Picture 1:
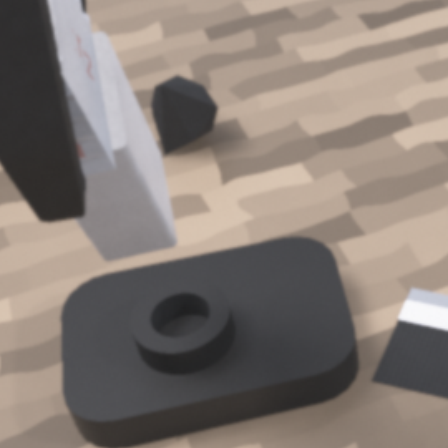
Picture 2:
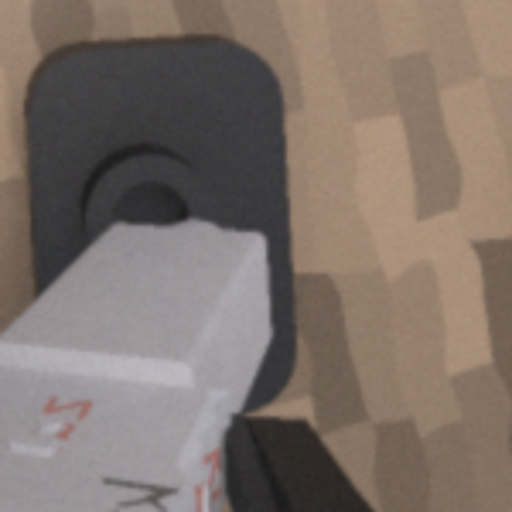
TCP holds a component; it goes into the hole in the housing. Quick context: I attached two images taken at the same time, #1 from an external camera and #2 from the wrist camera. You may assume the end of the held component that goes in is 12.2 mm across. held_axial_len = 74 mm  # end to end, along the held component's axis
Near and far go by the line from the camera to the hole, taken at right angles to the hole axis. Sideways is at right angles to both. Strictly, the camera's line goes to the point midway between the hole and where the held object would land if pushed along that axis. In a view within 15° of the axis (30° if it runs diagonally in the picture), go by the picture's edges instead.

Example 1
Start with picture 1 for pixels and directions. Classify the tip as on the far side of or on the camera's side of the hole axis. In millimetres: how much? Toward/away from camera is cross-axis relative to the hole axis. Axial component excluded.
2 mm to the far side
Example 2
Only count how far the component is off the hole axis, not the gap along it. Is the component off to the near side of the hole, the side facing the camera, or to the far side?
far
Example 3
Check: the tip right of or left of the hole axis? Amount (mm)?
2 mm left
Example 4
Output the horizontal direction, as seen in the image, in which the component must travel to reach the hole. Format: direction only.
right
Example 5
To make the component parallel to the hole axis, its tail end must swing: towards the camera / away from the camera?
away
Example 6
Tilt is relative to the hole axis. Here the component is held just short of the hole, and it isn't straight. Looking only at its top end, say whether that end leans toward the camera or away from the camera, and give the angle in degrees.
Toward the camera, 24°
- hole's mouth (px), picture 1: (180,314)
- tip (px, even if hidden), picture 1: (140,218)
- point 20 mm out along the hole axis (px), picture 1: (159,247)
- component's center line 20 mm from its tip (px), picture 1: (116,176)
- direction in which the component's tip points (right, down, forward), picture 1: [-0.06, 0.35, 0.94]
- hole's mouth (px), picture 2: (150,220)
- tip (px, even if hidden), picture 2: (199,265)
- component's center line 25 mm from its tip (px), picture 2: (153,333)
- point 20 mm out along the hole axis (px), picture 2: (176,264)
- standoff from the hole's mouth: 27 mm
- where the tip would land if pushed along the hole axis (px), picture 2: (162,206)
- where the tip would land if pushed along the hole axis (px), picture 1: (169,310)
